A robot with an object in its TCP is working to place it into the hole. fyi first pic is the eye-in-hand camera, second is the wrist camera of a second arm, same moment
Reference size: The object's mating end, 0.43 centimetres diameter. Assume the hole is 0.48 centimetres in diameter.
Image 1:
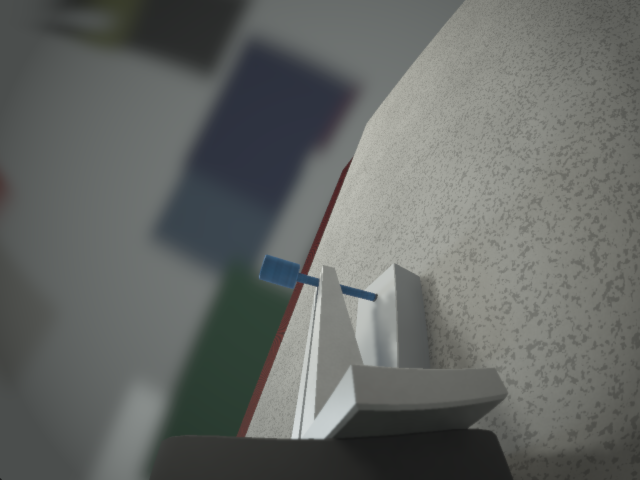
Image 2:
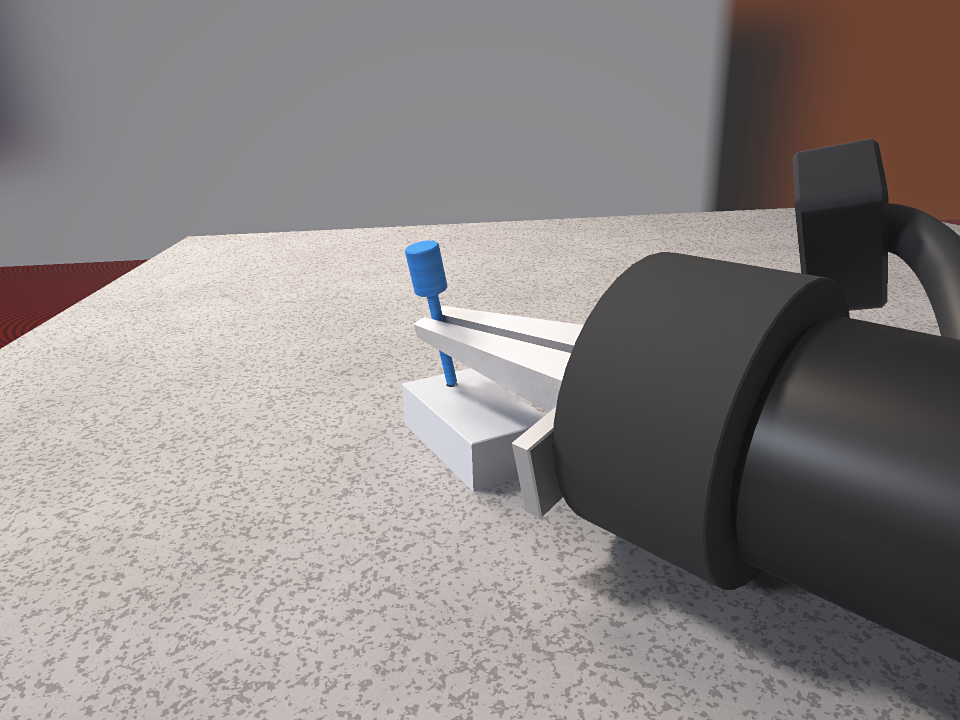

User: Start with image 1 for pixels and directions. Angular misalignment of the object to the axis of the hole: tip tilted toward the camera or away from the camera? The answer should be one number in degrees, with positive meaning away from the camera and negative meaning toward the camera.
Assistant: -5.8

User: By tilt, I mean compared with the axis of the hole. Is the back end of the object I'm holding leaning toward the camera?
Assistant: No.

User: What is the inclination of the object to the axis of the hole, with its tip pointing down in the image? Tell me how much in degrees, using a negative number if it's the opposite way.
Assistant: -9.7

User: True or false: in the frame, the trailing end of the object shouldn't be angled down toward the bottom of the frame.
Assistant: True

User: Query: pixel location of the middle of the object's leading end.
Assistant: (374, 297)

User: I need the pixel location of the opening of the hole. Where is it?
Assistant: (374, 297)

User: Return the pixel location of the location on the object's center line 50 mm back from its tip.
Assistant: (277, 271)

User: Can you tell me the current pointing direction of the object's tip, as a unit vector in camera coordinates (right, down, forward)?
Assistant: [0.95, 0.29, 0.12]

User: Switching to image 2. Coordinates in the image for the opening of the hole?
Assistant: (452, 384)

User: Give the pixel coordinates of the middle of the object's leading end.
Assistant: (452, 383)

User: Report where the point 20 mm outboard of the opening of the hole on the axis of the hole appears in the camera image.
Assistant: (449, 336)

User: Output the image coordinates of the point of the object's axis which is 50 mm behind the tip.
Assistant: (425, 266)

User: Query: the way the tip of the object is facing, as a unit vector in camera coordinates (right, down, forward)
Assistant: [0.17, 0.87, 0.47]

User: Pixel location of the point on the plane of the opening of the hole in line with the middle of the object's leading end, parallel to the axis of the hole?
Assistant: (452, 384)

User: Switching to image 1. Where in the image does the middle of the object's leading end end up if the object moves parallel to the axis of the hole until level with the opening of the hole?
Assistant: (374, 297)

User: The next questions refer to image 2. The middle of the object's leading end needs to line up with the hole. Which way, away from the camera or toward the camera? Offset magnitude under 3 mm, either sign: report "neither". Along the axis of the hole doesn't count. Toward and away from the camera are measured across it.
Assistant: neither
